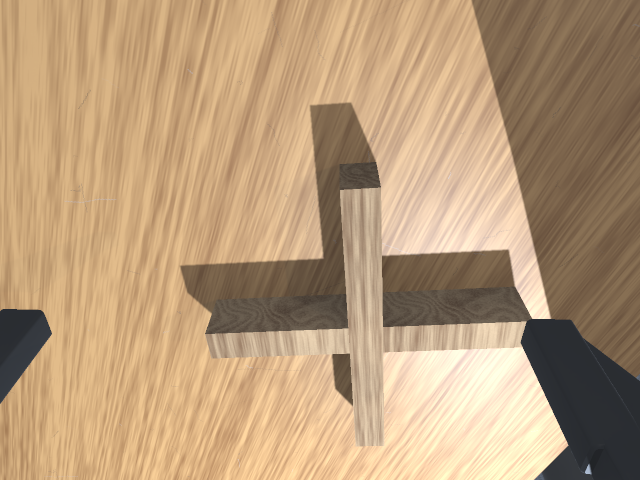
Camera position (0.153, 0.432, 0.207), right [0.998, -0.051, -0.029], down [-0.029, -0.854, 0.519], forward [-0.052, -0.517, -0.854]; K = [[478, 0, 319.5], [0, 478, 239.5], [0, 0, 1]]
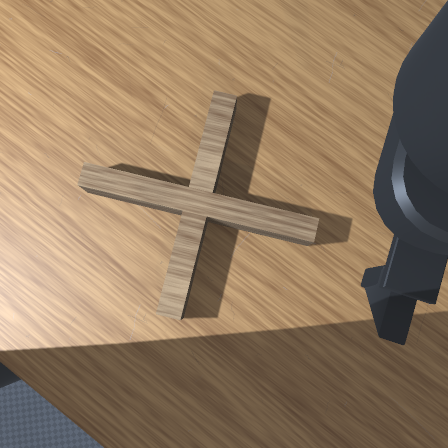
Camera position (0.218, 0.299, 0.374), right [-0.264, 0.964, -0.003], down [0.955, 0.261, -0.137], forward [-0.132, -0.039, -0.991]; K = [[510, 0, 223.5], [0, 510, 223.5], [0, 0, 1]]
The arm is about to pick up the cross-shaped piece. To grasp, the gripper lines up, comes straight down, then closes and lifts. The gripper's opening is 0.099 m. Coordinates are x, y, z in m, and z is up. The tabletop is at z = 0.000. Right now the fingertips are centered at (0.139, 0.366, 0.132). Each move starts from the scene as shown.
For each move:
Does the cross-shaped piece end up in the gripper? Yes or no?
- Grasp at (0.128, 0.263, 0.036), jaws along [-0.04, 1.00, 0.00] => No
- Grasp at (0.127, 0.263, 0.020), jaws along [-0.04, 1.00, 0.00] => Yes
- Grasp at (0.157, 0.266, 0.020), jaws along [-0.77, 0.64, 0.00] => Yes
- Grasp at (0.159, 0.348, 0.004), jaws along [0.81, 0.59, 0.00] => No
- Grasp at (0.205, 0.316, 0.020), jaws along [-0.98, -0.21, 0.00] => No
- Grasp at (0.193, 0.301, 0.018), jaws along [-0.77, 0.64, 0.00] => No
